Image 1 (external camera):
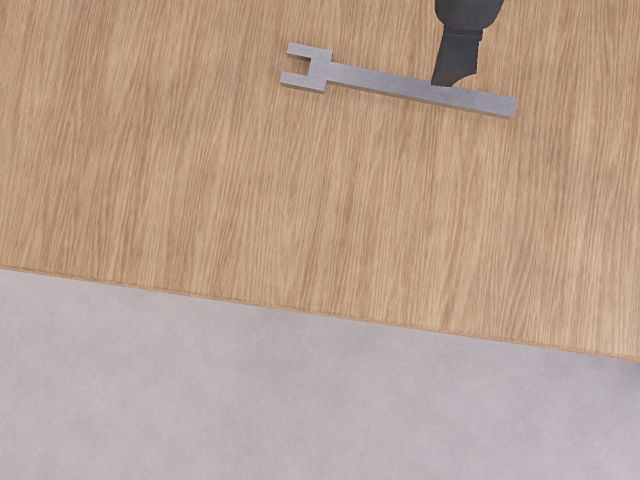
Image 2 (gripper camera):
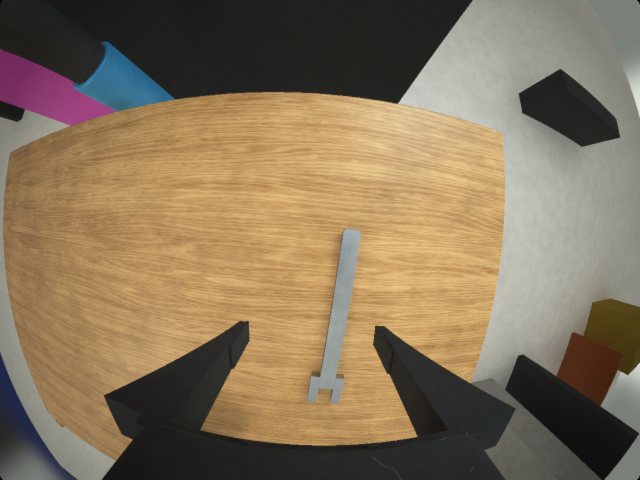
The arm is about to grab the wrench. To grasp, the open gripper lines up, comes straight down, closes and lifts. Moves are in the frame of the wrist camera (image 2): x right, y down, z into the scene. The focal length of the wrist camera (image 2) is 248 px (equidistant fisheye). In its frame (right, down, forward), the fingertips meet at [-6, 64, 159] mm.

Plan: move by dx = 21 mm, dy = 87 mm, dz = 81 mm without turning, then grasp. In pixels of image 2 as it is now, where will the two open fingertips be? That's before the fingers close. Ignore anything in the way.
[294, 377] and [372, 377]

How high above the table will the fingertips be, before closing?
5 mm

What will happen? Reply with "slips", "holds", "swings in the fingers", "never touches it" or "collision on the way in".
holds

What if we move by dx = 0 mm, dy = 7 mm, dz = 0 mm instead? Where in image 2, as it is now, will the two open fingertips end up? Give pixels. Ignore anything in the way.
[250, 339] and [373, 343]

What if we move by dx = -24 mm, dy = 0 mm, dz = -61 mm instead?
[174, 366] and [349, 384]
